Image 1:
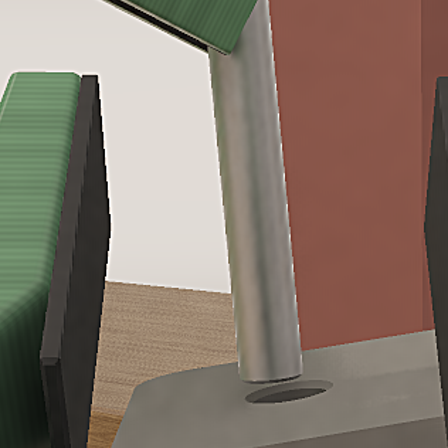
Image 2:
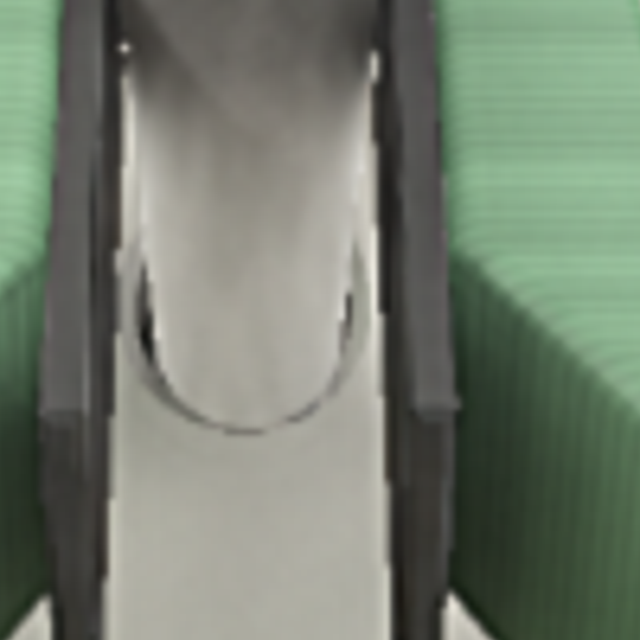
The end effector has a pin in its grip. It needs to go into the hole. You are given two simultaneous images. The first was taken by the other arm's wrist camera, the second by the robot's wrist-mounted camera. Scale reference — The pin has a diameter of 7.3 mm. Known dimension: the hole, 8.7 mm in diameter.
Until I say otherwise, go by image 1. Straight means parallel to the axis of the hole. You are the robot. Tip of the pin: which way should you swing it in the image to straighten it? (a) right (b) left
a
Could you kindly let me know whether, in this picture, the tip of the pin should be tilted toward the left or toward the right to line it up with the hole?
The tip should be tilted toward the right.
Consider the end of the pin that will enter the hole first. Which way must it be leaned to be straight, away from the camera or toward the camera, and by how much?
Away from the camera, 2.5°
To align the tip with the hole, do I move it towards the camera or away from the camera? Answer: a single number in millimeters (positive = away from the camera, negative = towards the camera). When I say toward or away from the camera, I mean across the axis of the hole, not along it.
0
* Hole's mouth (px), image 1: [288, 391]
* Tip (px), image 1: [271, 378]
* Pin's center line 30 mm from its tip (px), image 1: [246, 117]
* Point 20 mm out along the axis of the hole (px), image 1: [261, 220]
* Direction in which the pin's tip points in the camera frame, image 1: [0.09, 0.99, 0.07]
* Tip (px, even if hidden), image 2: [248, 339]
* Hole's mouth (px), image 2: [244, 304]
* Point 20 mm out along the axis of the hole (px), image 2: [266, 207]
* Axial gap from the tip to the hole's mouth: 2 mm
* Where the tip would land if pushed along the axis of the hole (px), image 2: [246, 347]
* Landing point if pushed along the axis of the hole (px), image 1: [274, 394]
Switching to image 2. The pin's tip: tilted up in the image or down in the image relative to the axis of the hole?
Down
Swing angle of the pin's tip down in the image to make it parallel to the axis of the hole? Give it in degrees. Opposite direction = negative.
-3.9
